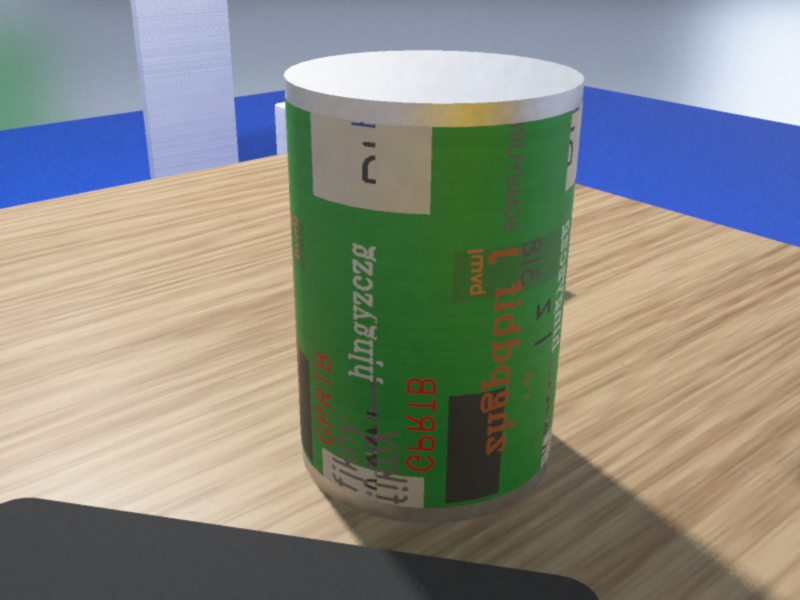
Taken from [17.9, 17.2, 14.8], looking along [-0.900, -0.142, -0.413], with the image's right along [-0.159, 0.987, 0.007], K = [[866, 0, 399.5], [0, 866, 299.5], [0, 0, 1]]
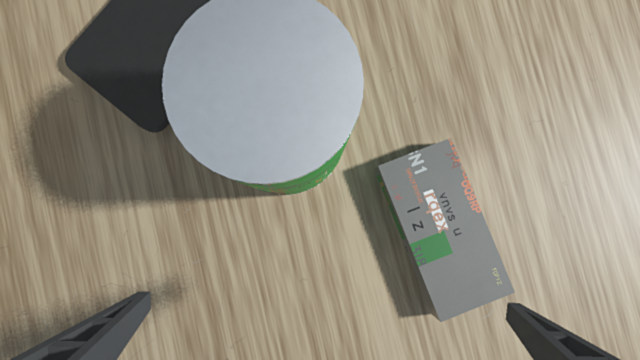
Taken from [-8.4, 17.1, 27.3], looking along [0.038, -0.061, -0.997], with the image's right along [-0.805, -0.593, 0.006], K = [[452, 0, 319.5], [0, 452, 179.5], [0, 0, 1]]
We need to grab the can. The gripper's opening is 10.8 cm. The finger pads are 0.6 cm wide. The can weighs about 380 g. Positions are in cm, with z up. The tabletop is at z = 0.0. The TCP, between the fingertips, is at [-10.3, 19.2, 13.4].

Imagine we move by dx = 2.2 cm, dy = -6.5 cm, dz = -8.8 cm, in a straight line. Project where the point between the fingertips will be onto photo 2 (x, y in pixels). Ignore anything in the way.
[364, 139]

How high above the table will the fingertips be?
4.6 cm

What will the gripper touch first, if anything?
The can
